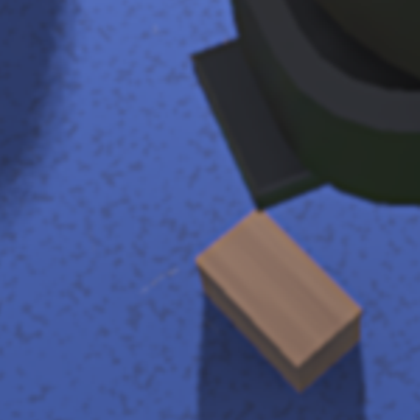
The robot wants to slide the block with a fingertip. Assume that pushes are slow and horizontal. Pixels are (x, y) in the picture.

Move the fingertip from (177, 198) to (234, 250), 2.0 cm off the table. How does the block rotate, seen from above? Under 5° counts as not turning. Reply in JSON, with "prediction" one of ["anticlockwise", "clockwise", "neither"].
{"prediction": "neither"}
